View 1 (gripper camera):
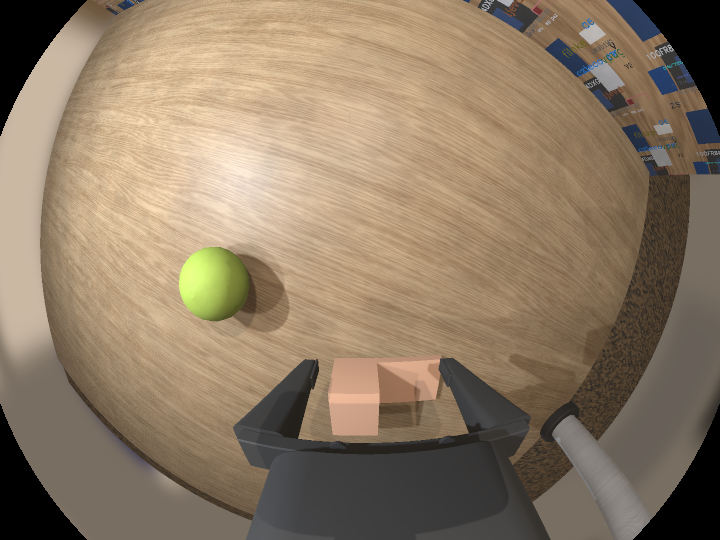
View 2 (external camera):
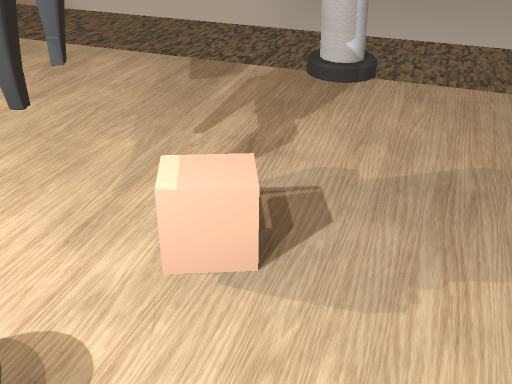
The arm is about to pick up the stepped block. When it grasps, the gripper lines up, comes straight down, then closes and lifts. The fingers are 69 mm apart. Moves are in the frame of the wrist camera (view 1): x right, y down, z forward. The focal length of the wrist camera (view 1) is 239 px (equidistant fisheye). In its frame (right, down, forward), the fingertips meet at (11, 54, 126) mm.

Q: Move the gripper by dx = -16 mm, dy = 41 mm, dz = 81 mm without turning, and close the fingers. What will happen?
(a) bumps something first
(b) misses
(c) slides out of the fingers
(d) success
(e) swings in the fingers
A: b

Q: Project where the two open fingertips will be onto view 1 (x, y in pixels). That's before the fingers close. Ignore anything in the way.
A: (318, 371) and (392, 372)

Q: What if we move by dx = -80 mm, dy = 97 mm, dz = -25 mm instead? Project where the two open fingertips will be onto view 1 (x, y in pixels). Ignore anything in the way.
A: (216, 480) and (307, 502)

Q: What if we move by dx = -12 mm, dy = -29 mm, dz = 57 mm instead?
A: (314, 301) and (402, 301)
